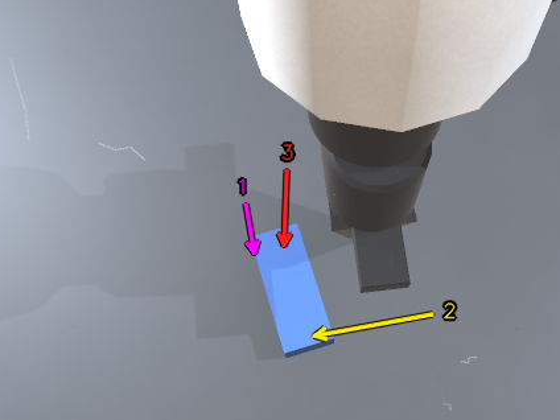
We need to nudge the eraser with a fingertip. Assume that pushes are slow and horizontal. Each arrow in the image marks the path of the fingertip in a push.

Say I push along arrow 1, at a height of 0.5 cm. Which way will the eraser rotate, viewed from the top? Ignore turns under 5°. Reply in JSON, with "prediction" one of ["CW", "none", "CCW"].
{"prediction": "CCW"}
